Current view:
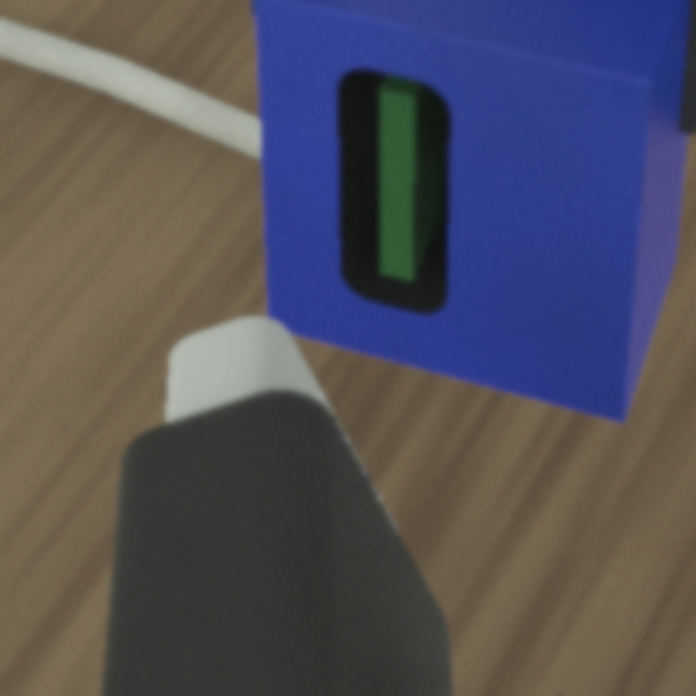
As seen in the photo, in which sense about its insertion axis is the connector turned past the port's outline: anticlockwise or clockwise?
anticlockwise
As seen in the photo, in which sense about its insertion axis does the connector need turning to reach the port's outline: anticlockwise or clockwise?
clockwise
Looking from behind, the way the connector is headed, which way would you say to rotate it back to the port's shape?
Clockwise.
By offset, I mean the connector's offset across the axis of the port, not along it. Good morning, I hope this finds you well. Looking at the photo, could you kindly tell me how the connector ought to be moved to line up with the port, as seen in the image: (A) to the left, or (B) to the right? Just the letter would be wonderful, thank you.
A
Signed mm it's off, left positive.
-1 mm
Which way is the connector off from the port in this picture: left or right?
right
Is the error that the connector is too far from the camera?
Yes
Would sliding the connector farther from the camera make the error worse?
Yes
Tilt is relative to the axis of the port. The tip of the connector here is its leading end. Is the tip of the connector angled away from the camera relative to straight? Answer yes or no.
yes
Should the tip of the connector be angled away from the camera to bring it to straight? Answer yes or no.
no
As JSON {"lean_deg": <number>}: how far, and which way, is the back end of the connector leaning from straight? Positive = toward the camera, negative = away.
{"lean_deg": 13}
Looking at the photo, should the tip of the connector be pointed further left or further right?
It should be pointed further right.
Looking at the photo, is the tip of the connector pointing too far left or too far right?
It's pointing too far left.
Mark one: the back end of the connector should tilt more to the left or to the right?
left
